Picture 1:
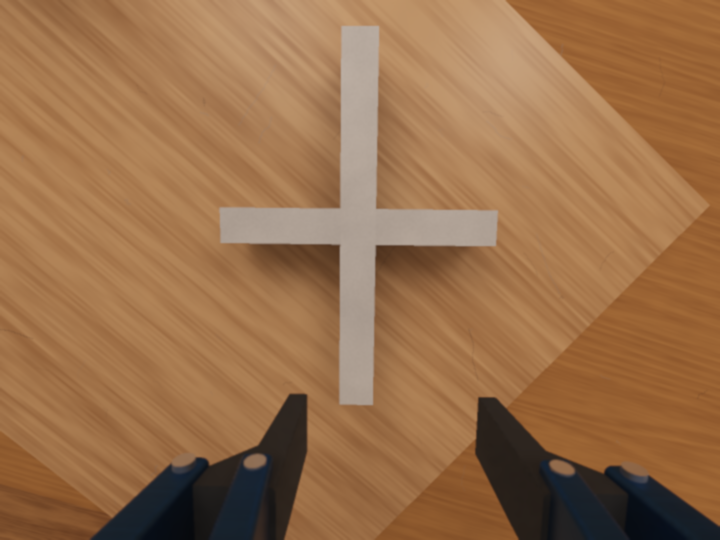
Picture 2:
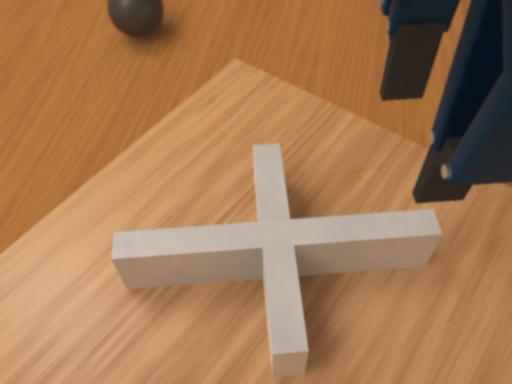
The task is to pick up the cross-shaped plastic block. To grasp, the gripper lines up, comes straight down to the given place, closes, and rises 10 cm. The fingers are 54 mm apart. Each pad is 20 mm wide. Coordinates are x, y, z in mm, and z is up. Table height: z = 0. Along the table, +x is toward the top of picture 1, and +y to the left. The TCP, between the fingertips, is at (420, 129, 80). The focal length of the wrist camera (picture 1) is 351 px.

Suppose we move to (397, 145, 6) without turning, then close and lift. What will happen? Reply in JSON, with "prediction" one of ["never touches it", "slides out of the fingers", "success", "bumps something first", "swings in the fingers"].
{"prediction": "success"}
